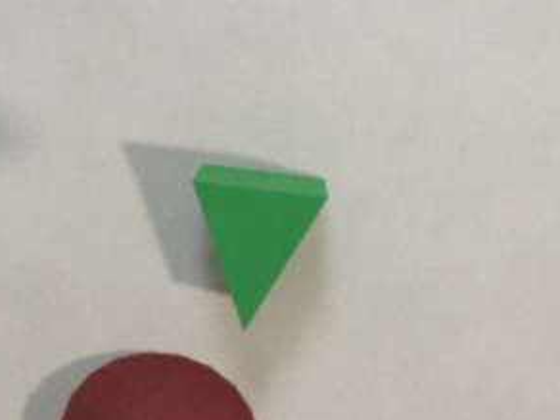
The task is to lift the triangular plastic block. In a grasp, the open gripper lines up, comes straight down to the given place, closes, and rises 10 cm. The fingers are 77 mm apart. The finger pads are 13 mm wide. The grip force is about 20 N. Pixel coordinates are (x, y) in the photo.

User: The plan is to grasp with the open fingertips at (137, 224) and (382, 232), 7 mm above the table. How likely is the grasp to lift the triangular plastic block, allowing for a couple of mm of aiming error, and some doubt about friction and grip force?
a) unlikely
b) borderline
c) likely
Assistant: c
